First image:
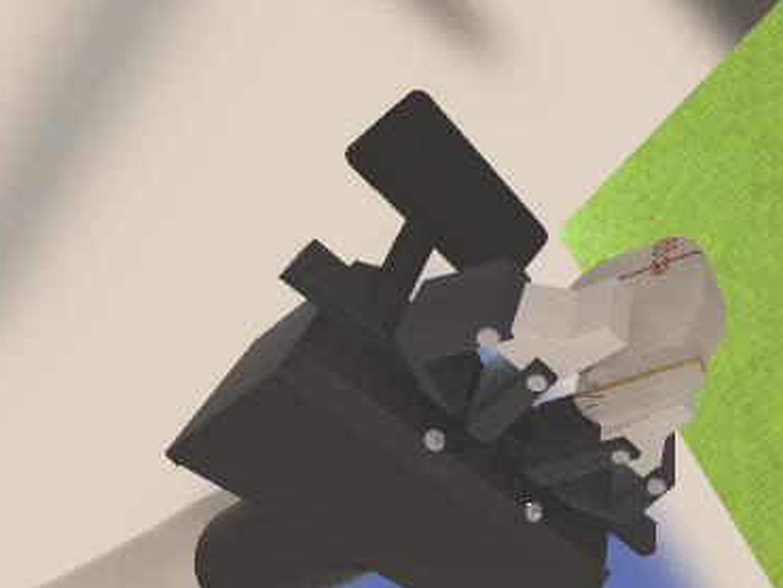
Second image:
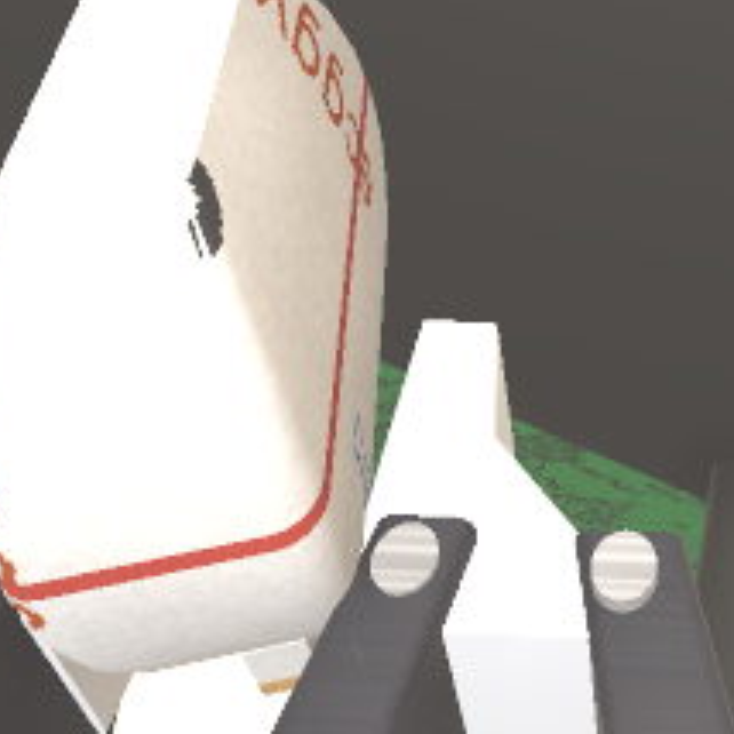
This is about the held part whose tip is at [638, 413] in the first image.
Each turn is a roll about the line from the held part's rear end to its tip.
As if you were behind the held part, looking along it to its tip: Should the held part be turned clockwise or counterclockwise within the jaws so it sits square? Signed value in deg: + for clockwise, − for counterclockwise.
14

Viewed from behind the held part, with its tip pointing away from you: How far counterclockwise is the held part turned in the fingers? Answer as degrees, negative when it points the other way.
14
